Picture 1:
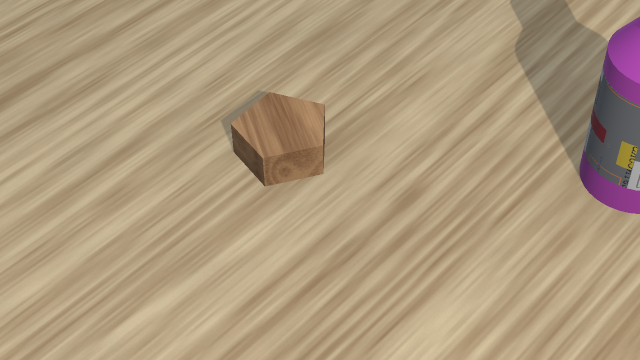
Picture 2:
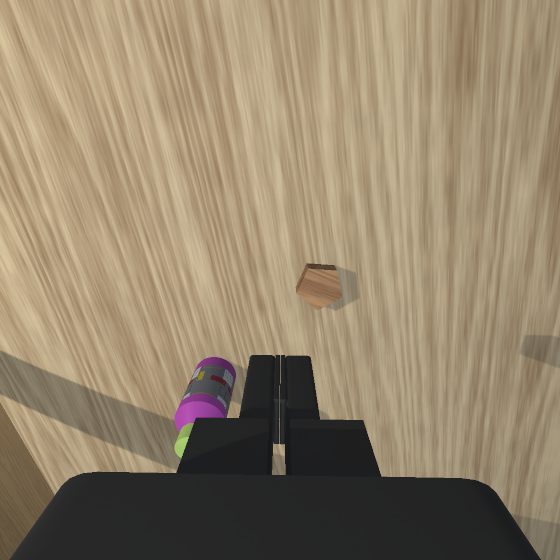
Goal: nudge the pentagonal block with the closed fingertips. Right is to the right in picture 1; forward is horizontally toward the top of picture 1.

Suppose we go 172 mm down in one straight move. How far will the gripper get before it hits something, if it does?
All the way
